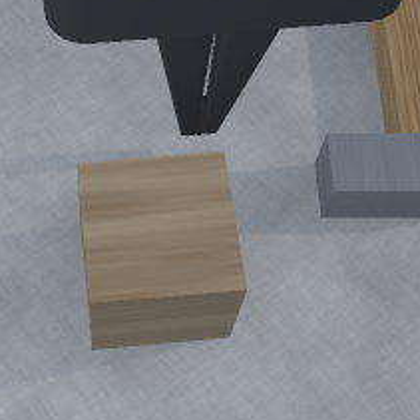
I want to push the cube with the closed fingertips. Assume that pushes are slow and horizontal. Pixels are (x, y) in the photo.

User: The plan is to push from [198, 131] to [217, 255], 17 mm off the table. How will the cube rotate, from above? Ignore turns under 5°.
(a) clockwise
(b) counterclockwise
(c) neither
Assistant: a
